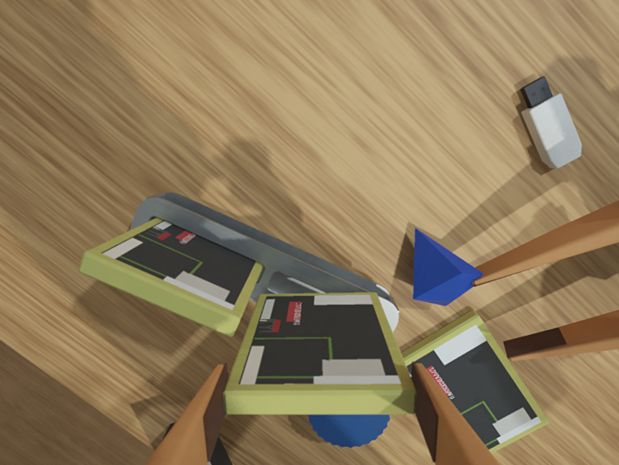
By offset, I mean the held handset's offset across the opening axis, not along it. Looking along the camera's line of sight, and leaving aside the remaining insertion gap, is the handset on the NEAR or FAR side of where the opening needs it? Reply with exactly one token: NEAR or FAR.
NEAR
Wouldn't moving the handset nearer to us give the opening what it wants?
No
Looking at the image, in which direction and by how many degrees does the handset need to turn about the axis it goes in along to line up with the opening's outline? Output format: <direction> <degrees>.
clockwise 26
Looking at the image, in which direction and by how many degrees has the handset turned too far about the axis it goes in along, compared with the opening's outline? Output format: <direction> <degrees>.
counterclockwise 26
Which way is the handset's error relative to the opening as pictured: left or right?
Left
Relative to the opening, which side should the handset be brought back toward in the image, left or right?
Right
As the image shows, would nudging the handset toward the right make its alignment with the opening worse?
No
